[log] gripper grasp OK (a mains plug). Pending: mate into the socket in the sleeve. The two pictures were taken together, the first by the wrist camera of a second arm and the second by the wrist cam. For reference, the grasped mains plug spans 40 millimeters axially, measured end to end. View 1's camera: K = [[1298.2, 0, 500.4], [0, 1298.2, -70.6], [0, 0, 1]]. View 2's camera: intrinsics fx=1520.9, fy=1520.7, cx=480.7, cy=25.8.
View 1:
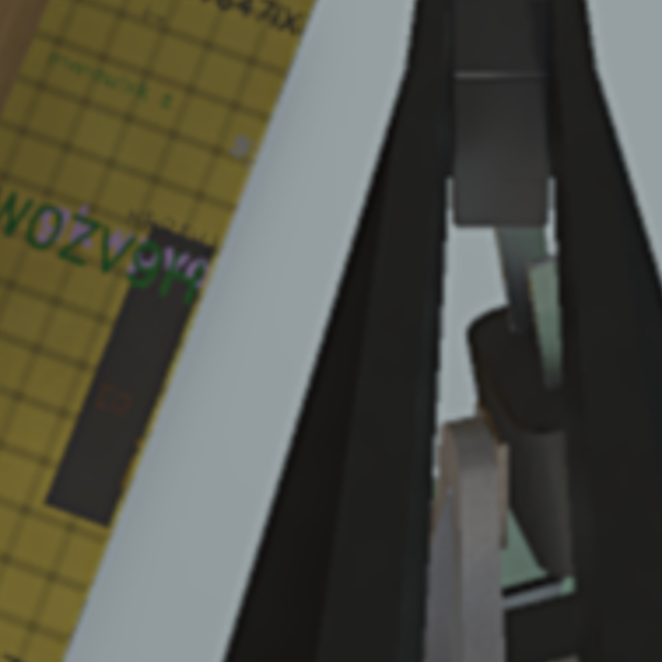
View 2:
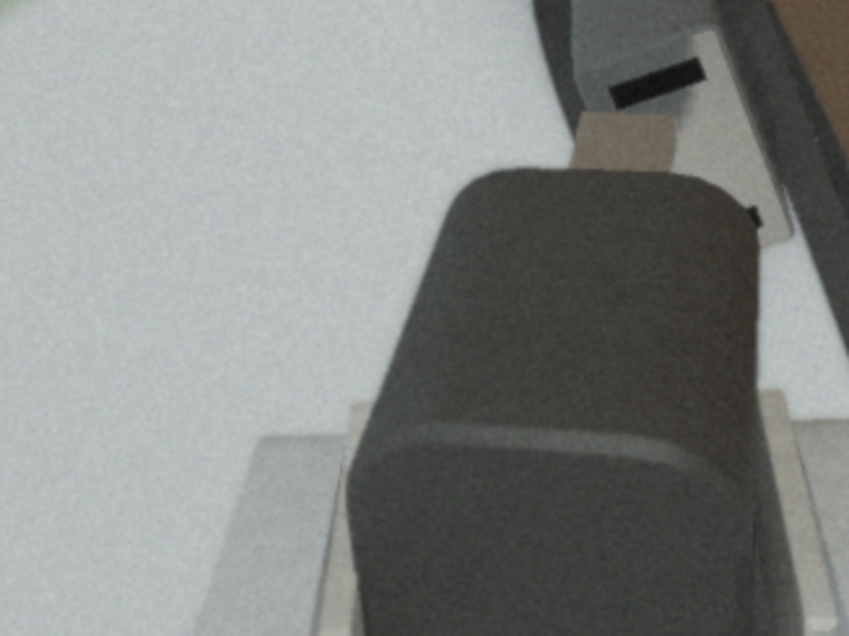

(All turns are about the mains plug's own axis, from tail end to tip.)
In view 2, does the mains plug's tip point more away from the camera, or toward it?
away
